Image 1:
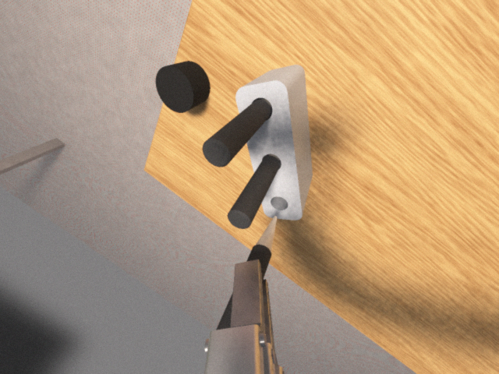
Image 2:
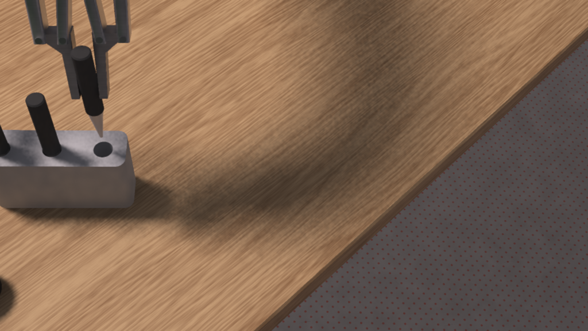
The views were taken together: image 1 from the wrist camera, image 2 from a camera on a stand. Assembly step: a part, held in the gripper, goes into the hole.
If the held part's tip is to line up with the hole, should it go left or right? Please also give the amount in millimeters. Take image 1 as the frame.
Left, 1.3 mm
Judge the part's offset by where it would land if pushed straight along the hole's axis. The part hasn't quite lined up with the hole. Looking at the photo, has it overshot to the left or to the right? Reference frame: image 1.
It has overshot to the right.
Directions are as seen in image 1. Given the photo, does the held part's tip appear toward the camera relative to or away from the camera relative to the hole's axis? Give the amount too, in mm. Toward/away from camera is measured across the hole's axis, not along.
Away, 0.2 mm
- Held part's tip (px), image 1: (275, 217)
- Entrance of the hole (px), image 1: (279, 203)
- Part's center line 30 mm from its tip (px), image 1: (263, 248)
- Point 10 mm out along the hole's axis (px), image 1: (275, 211)
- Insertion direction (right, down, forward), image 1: [0.36, -0.58, 0.73]
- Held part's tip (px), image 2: (101, 136)
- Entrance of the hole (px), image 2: (103, 149)
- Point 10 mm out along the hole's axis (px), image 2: (101, 141)
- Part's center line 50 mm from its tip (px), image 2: (90, 93)
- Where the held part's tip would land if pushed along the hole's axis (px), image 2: (104, 148)
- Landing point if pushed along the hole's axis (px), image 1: (280, 204)
